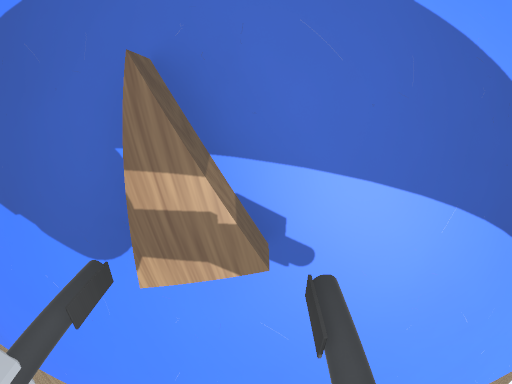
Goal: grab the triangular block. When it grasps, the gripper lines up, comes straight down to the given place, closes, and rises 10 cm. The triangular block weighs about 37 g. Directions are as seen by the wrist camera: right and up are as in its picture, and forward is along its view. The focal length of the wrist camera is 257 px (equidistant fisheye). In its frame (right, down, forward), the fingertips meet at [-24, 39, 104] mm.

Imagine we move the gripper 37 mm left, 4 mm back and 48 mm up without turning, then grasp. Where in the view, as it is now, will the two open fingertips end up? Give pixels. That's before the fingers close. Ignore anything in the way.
[48, 172] and [215, 171]

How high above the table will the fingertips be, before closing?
8 mm

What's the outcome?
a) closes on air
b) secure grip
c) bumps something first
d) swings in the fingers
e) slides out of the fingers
c

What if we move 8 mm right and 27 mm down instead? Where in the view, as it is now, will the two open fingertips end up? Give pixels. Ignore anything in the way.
[132, 323] and [319, 336]

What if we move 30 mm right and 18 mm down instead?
[171, 313] and [366, 315]

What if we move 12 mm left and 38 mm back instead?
[39, 293] and [288, 331]

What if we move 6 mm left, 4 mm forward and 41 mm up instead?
[100, 187] and [292, 190]

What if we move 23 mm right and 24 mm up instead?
[149, 225] and [359, 229]
